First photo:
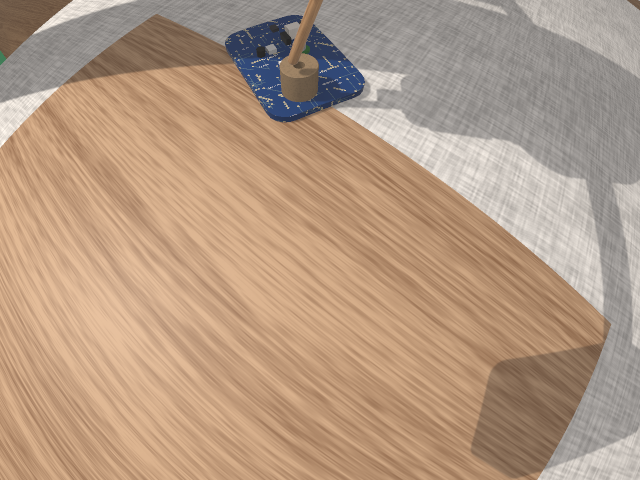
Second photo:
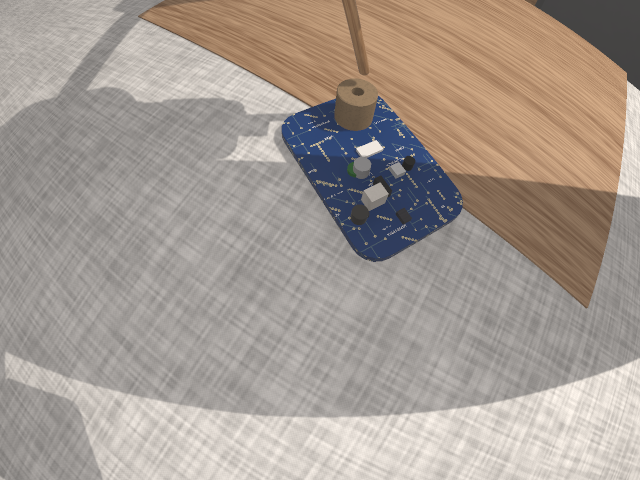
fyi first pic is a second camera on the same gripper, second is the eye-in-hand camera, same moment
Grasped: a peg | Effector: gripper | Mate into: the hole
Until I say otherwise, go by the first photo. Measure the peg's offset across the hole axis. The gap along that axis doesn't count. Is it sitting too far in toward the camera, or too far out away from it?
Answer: Too far in toward the camera
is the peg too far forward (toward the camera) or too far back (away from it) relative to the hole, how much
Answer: too far forward, 5.2 mm
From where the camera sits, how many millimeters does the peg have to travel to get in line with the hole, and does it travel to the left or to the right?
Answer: 3.2 mm, to the right
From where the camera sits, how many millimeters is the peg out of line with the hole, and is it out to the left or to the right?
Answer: 3.2 mm, to the left
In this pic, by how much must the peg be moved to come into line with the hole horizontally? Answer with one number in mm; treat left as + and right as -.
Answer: -3.2 mm
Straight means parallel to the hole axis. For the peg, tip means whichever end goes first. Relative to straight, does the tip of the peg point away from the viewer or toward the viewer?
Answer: away
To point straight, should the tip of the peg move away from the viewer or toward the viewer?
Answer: toward
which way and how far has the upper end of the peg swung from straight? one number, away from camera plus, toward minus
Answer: -2°
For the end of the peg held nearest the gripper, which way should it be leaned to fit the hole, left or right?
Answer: left
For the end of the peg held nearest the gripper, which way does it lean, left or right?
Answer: right
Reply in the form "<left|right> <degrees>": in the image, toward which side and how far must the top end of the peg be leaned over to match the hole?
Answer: left 16
